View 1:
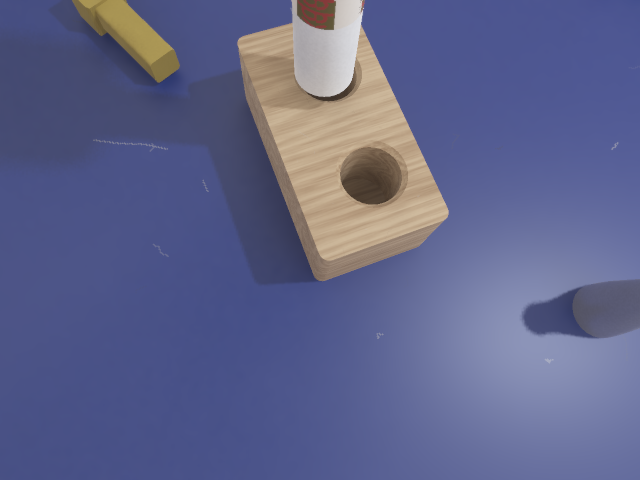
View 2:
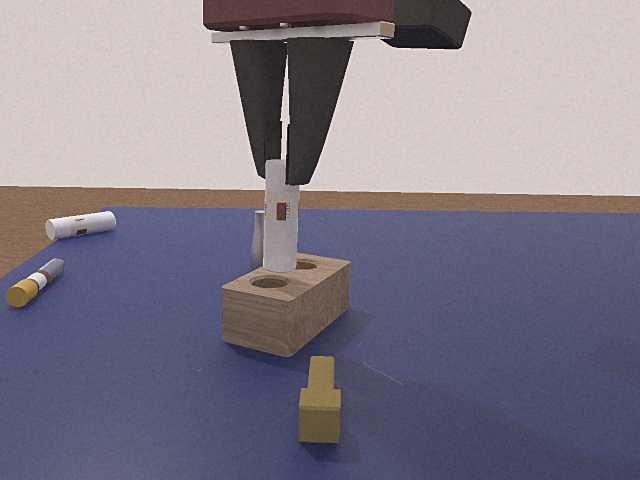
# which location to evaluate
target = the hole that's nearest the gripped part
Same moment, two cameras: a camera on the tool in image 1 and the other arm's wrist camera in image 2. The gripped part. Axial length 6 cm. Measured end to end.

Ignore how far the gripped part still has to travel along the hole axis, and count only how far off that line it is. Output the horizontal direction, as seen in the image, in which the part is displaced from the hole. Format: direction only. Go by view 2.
right
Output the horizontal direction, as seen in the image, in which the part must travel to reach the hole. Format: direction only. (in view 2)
left
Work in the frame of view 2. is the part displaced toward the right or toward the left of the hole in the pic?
toward the right
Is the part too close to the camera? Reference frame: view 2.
No.
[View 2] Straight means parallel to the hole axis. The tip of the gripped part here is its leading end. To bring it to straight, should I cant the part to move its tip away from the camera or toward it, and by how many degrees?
Tip toward the camera, 2°
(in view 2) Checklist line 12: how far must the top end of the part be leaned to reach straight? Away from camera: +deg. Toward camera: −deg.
2°
